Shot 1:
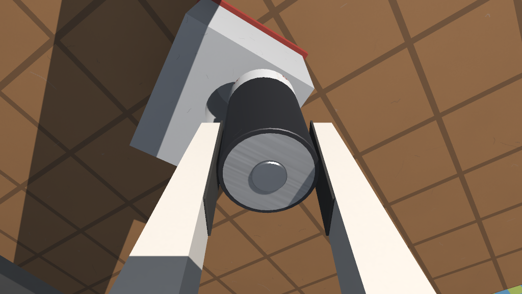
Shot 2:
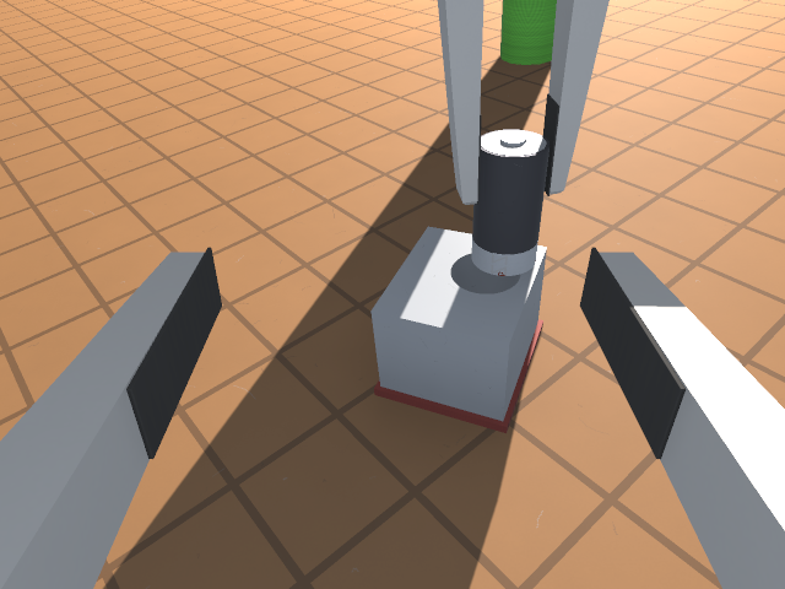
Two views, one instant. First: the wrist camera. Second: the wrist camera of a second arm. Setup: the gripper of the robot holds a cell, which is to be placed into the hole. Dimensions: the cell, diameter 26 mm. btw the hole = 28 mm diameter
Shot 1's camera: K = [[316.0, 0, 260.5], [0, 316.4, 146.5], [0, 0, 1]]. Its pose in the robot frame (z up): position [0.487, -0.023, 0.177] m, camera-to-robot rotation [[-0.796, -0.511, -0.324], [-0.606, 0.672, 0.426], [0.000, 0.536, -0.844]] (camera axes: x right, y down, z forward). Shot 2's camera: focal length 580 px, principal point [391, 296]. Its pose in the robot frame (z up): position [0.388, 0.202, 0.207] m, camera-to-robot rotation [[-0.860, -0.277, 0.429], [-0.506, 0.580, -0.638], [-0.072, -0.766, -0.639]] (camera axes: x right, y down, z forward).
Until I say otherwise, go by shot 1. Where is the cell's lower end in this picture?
[262, 101]

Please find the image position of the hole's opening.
[239, 114]

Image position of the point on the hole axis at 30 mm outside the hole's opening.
[234, 156]

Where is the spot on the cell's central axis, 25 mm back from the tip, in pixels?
[264, 130]

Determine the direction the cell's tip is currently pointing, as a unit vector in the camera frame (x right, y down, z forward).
[-0.03, -0.49, 0.87]

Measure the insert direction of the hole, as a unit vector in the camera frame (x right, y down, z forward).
[0.00, -0.54, 0.84]

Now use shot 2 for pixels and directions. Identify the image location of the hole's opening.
[485, 271]

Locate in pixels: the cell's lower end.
[503, 258]

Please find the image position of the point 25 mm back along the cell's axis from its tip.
[507, 204]

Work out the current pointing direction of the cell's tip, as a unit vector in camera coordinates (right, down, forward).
[0.05, 0.80, 0.60]

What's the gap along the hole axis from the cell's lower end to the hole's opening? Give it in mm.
1 mm

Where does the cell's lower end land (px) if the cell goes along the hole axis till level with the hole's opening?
[503, 260]

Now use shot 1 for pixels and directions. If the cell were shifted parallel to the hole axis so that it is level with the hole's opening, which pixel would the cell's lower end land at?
[262, 100]

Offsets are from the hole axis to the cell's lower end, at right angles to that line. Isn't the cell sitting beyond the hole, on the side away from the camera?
No

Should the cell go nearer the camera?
No

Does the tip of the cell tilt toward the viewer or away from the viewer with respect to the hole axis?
Away

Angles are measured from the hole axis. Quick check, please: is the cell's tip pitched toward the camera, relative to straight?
No

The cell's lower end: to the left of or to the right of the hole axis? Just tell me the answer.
Right

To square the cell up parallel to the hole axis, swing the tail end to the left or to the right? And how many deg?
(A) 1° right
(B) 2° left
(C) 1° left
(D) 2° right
B

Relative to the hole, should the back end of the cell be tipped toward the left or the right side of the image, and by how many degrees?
Toward the left side, 2 degrees

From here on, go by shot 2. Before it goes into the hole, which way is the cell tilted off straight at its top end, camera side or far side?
Far side

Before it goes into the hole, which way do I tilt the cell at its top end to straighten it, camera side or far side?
Camera side
